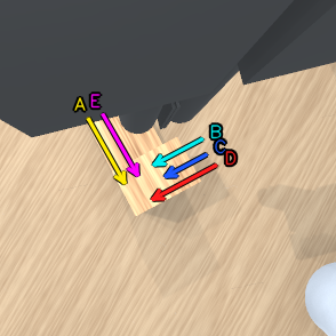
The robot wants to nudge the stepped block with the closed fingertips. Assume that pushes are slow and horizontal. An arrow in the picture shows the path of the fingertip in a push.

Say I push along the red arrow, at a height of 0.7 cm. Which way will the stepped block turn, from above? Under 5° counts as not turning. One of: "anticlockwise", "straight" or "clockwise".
clockwise

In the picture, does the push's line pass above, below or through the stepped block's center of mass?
Below it
